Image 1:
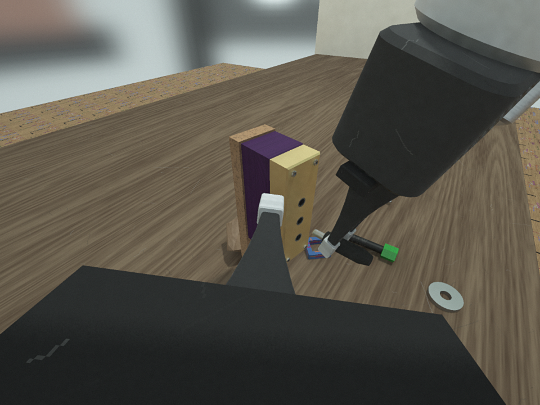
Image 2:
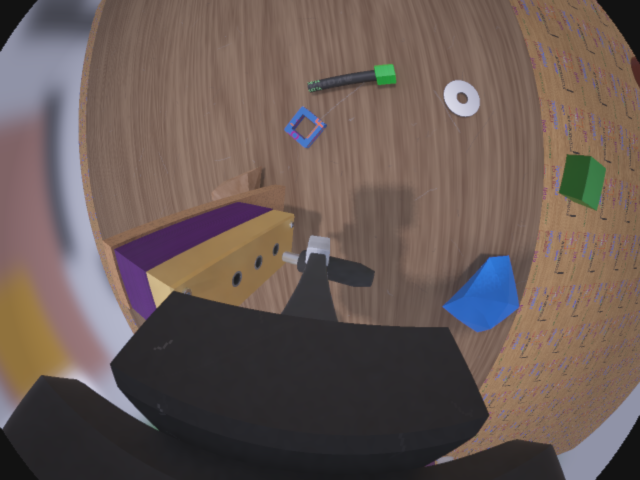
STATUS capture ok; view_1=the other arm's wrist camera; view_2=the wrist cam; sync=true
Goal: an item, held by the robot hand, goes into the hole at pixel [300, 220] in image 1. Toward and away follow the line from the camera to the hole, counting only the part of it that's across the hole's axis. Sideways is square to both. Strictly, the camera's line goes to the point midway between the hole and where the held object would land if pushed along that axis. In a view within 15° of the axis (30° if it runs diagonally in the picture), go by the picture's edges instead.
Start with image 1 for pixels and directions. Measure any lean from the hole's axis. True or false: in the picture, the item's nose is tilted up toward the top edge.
False
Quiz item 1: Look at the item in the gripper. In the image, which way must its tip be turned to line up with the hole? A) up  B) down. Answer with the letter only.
A
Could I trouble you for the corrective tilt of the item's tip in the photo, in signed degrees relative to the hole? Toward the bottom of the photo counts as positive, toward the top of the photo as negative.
-7°
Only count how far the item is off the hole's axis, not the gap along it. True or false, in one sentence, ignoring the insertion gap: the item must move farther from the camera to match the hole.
False, it must not move farther from the camera.
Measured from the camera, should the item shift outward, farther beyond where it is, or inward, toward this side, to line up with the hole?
Inward
